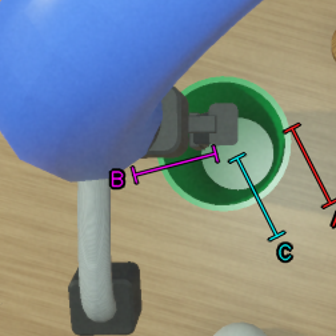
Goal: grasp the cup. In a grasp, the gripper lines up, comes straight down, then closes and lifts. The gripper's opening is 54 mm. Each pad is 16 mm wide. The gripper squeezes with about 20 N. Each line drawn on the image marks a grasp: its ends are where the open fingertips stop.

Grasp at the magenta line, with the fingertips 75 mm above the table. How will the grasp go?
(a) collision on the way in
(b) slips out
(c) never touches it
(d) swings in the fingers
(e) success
e
